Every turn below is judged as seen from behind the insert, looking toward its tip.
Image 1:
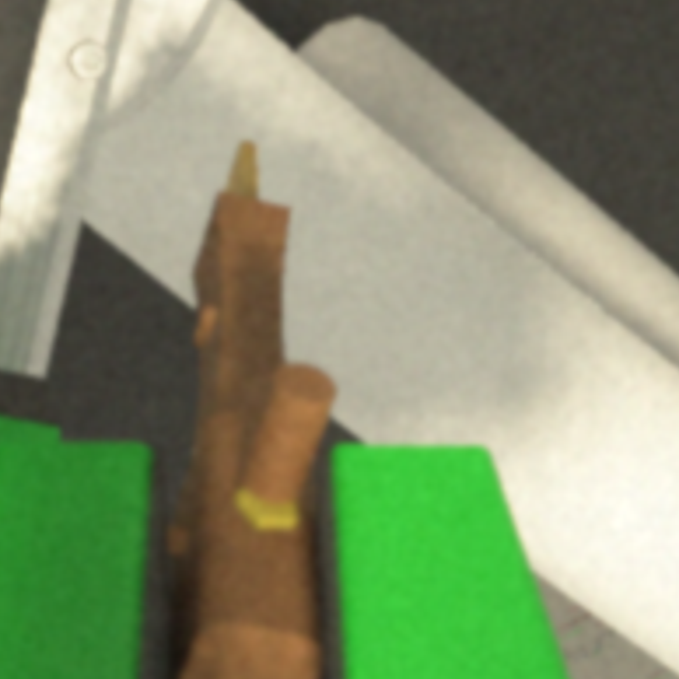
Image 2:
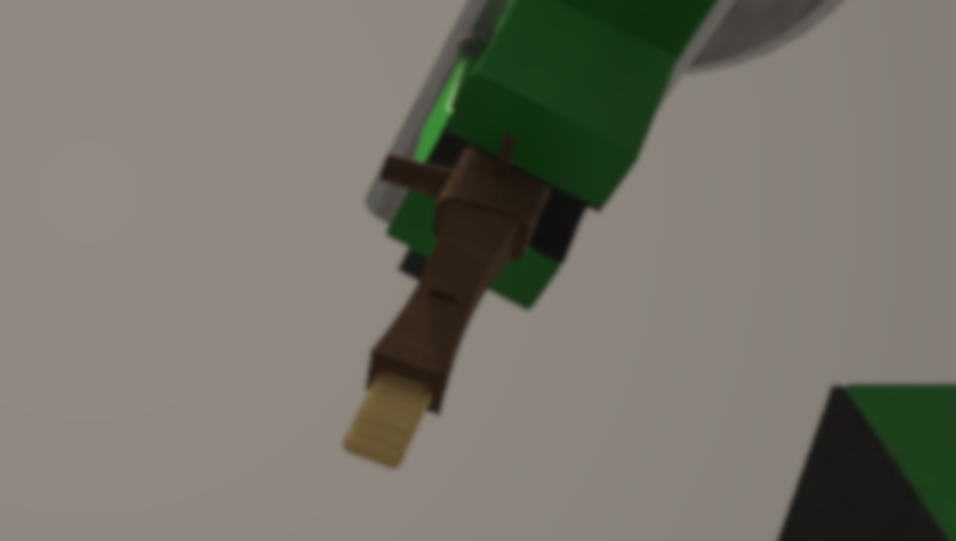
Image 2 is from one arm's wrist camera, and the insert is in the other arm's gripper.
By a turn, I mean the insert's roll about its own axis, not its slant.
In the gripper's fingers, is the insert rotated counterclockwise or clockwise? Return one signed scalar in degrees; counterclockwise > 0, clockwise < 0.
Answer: -15.4
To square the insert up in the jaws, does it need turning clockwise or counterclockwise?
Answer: Counterclockwise
